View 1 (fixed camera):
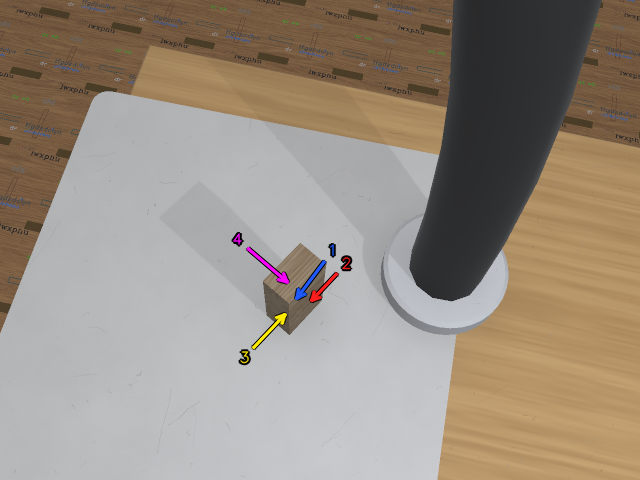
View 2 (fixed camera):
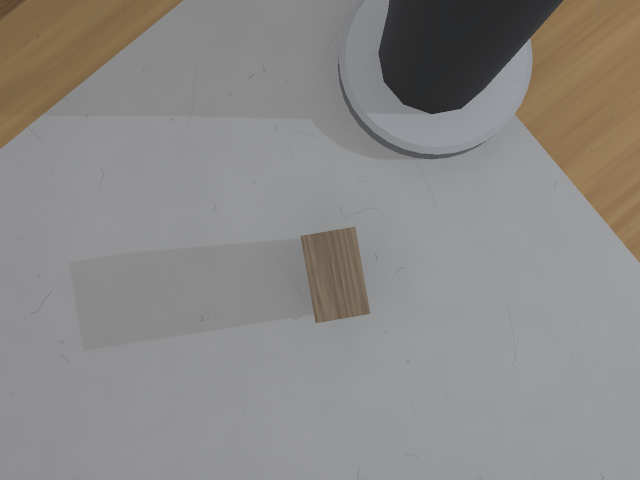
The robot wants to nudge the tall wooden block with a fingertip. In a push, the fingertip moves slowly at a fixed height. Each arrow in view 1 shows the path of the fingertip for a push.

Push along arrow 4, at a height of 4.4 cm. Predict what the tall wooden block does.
It starts to tip over.
